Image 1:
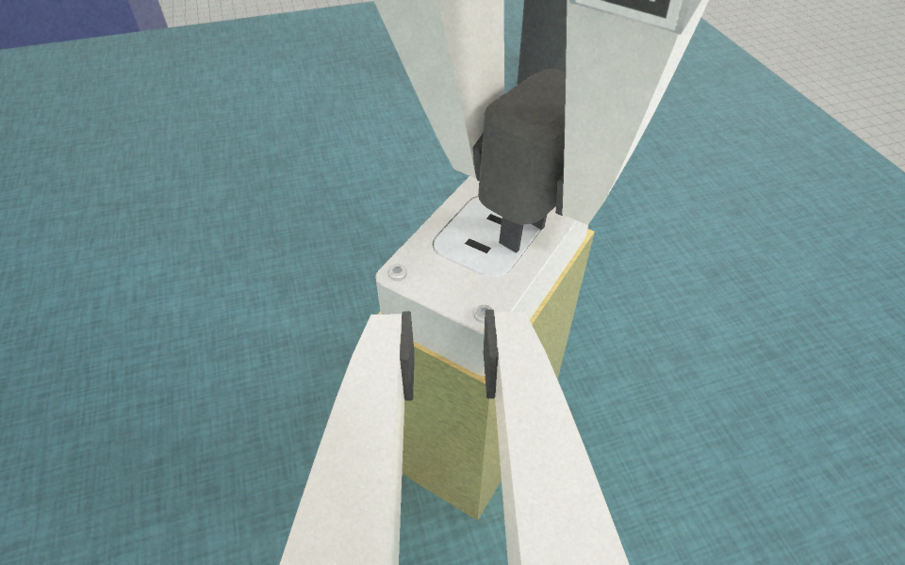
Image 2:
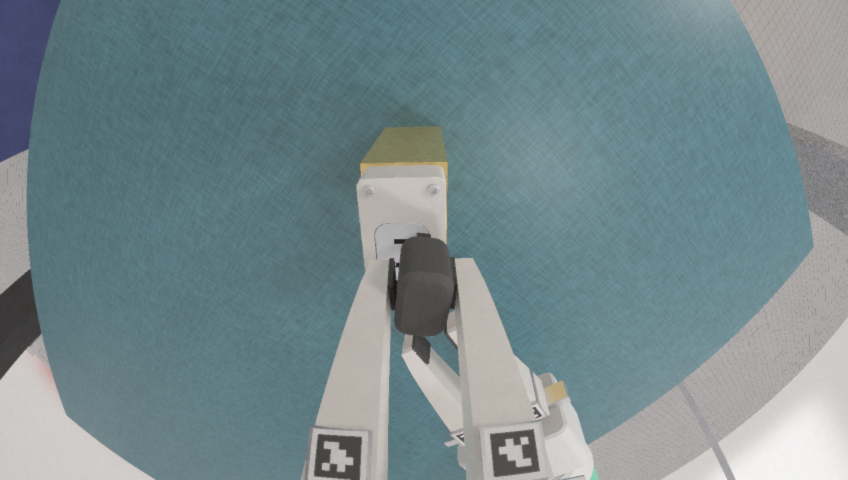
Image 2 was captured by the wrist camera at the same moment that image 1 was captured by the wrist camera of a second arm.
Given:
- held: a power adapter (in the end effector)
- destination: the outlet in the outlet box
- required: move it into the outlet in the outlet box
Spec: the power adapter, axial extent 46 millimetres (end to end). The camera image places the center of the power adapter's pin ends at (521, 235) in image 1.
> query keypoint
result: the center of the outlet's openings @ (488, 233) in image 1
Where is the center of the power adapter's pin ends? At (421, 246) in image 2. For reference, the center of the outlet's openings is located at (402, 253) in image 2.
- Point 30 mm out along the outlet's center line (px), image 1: (494, 148)
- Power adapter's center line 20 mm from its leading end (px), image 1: (530, 182)
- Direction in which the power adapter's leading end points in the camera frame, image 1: [-0.03, 0.65, 0.76]
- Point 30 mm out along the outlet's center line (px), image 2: (397, 291)
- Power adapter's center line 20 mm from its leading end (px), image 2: (422, 269)
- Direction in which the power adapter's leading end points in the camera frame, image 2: [-0.02, -0.47, 0.88]
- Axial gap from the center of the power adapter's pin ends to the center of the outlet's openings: 0.3 mm
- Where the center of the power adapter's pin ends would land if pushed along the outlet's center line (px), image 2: (421, 246)
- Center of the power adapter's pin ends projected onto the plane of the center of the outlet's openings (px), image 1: (521, 236)
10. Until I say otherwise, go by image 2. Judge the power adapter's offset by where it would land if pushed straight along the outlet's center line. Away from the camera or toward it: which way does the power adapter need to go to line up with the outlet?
away
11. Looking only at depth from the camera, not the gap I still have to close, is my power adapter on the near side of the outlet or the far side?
It's on the near side.
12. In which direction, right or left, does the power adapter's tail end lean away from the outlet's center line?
Right
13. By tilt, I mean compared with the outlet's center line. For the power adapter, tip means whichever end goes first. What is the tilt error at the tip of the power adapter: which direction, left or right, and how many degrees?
Left, 2°
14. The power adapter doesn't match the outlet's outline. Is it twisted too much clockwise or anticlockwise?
clockwise
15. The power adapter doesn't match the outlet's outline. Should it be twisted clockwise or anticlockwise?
anticlockwise
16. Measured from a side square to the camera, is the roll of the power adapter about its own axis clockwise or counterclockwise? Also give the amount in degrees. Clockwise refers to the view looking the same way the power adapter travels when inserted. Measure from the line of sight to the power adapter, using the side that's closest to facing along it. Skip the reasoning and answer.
8° clockwise
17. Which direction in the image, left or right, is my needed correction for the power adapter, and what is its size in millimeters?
Left, 8.5 mm
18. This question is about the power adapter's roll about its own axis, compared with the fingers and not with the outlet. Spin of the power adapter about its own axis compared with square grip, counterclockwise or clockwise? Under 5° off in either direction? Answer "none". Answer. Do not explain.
Clockwise
